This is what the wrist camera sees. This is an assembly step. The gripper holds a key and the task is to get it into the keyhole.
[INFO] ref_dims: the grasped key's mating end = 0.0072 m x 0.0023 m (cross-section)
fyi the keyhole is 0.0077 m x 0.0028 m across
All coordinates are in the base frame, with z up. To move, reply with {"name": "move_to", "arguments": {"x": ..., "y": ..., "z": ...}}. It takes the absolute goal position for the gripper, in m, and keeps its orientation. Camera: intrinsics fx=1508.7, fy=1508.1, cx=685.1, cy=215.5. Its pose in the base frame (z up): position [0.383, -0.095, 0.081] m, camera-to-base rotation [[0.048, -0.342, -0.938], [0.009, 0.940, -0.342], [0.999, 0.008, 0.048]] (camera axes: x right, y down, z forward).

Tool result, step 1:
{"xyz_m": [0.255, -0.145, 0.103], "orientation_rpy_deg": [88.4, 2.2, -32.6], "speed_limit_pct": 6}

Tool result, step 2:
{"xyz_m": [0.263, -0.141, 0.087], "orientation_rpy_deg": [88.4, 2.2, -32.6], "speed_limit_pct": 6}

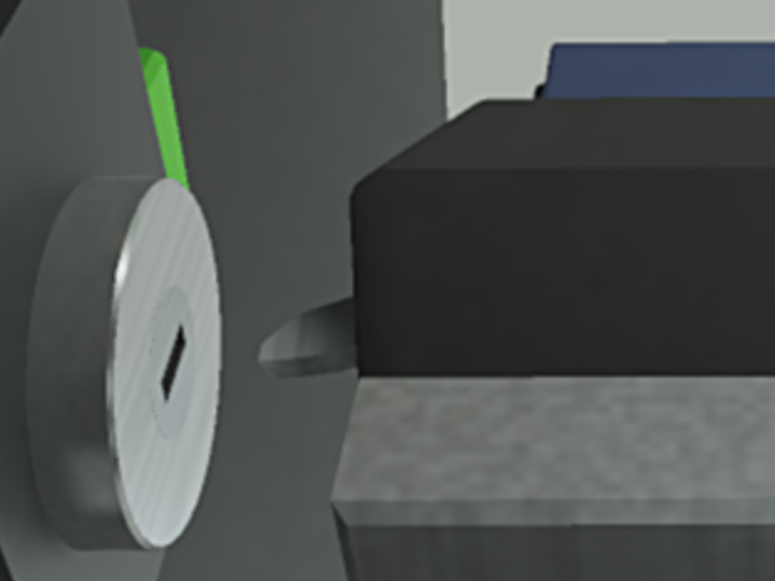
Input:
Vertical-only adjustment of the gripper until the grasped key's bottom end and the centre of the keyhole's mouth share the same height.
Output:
{"name": "move_to", "arguments": {"x": 0.263, "y": -0.141, "z": 0.079}}
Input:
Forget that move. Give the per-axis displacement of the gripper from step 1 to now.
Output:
[0.008, 0.004, -0.016]
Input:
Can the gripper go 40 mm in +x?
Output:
{"name": "move_to", "arguments": {"x": 0.303, "y": -0.141, "z": 0.087}}
